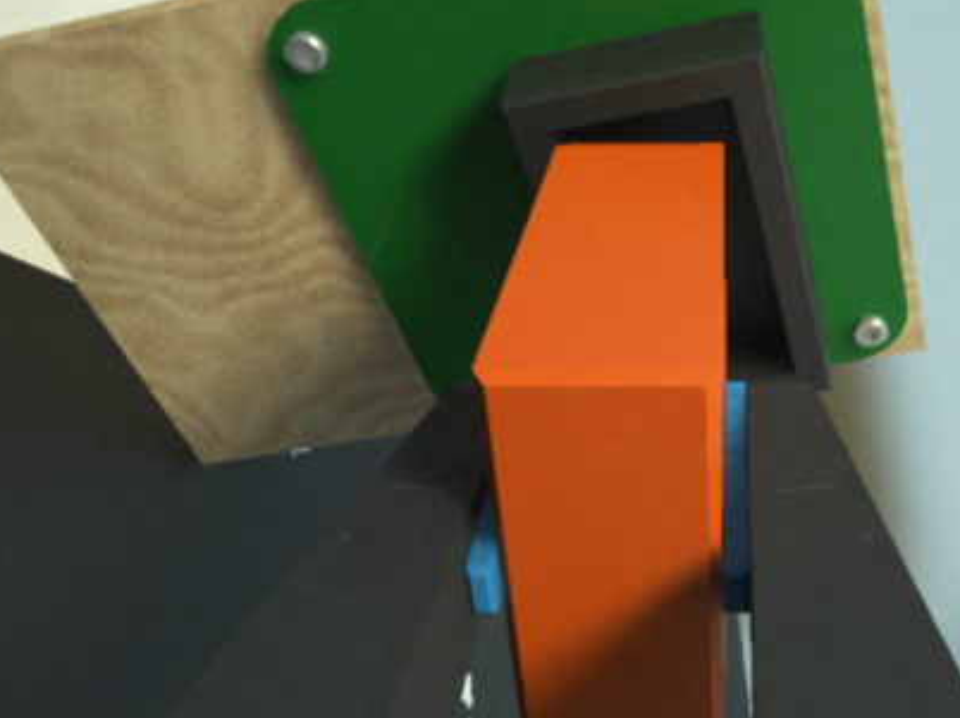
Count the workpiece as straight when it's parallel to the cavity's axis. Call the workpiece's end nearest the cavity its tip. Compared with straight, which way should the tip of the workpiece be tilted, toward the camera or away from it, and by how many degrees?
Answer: Toward the camera, 9°
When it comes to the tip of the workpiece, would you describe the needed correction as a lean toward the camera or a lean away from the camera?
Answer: Toward
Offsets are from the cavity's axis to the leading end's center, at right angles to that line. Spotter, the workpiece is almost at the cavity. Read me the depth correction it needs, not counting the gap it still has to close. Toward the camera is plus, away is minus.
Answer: -2 mm
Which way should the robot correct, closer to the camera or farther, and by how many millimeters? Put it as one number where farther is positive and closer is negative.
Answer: +2 mm
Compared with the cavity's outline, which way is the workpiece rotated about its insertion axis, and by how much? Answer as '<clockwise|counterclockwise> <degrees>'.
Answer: clockwise 12
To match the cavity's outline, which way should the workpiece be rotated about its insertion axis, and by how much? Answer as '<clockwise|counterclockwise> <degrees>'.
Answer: counterclockwise 12
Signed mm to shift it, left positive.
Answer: -4 mm
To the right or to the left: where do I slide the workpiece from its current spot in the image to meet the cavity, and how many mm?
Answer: To the right, 4 mm
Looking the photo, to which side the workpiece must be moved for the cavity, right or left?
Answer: Right
